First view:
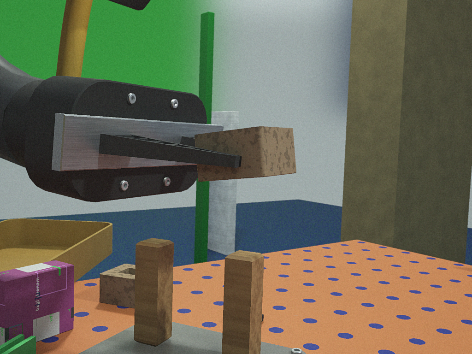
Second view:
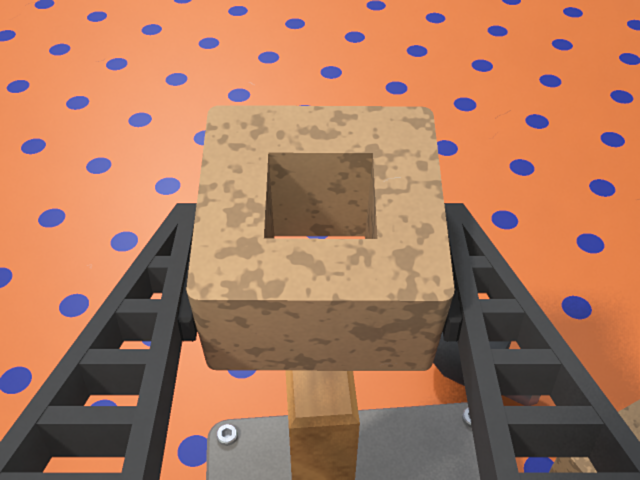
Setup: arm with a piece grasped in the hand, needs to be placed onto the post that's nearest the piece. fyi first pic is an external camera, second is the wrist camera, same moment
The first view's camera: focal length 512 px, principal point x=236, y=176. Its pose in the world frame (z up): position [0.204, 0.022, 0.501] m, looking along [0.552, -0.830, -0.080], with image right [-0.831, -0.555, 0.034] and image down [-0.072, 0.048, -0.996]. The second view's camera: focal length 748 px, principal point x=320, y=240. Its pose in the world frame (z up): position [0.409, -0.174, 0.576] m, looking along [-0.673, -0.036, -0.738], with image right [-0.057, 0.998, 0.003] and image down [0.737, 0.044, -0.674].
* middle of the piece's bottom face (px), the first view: x=248, y=177
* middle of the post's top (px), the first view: x=244, y=253
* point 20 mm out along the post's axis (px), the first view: x=246, y=211
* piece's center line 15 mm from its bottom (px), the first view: x=245, y=145
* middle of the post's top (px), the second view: x=321, y=391
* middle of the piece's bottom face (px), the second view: x=319, y=274
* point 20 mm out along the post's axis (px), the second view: x=322, y=332
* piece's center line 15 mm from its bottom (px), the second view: x=320, y=220
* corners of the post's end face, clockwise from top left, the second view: x=292, y=369, x=346, y=365, x=352, y=413, x=295, y=417
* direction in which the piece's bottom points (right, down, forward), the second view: [-0.01, 0.57, 0.82]
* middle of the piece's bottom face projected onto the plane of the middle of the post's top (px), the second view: x=319, y=390
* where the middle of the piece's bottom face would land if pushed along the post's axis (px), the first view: x=245, y=253
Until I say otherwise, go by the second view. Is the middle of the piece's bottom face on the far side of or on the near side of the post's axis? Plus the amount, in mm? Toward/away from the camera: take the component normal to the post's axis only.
far side, 0.2 mm
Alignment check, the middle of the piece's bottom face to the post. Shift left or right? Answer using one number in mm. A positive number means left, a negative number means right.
-0.5
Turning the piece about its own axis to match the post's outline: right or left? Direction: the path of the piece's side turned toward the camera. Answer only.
right
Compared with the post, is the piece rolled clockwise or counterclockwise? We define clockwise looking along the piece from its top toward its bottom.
clockwise
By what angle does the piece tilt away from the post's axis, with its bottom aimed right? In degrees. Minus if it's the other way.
-0.3
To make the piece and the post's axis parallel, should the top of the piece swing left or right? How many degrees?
left, 0.3 deg
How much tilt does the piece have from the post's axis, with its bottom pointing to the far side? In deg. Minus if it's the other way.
7.6
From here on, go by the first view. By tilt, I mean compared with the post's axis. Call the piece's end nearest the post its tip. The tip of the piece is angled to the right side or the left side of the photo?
It is angled to the right side.
